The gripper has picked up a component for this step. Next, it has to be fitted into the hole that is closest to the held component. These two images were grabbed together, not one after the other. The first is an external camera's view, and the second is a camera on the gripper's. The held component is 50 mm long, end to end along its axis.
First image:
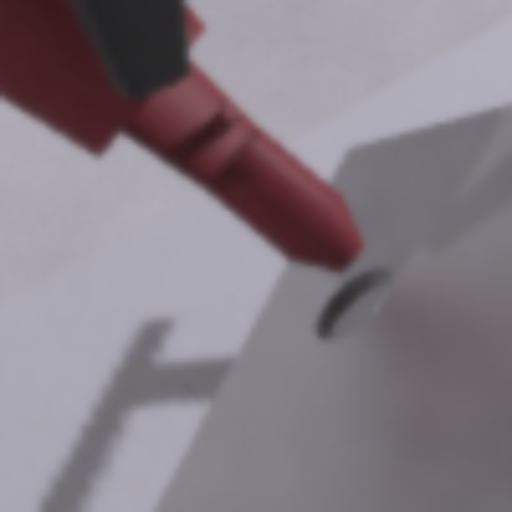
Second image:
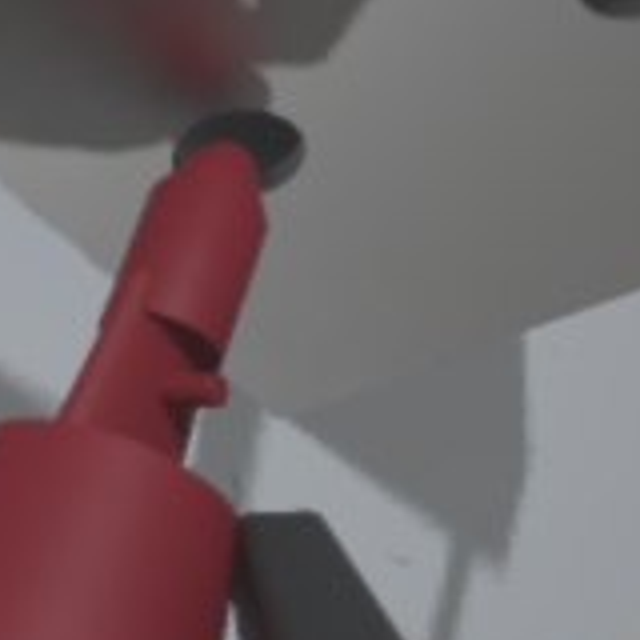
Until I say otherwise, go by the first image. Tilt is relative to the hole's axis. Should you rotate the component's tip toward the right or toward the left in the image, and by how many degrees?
Toward the left, 8°
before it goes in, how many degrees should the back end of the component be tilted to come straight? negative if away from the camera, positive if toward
+21°
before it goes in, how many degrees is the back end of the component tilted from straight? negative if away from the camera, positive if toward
-21°
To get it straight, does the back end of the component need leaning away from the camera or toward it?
Toward the camera
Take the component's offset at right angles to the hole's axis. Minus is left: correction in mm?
-3 mm
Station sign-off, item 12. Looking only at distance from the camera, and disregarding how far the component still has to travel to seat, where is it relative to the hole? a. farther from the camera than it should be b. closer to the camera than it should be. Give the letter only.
a
